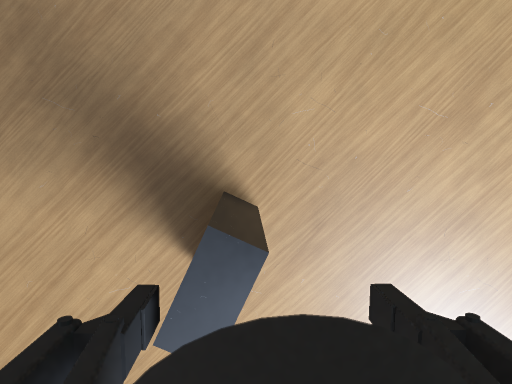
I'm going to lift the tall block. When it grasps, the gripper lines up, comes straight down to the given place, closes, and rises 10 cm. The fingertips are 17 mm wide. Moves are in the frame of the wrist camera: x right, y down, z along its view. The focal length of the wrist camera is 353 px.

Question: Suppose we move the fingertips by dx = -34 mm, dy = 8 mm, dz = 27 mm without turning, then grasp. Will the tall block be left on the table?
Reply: No.

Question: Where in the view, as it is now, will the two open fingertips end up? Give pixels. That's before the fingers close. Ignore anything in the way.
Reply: (108, 302) and (288, 301)

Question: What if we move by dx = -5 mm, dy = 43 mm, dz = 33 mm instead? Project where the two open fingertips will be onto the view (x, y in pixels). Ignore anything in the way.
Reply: (167, 364) and (341, 362)

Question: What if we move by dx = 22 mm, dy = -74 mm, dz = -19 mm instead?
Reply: (202, 125) and (440, 128)

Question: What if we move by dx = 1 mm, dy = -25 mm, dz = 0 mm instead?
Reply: (161, 245) and (371, 245)

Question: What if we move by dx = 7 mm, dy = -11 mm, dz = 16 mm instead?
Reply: (182, 269) and (372, 268)

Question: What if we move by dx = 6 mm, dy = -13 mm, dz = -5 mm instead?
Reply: (172, 276) and (387, 275)

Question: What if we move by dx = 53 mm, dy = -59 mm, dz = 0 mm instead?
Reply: (279, 168) and (486, 169)

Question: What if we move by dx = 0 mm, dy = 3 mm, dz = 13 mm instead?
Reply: (168, 301) and (361, 300)
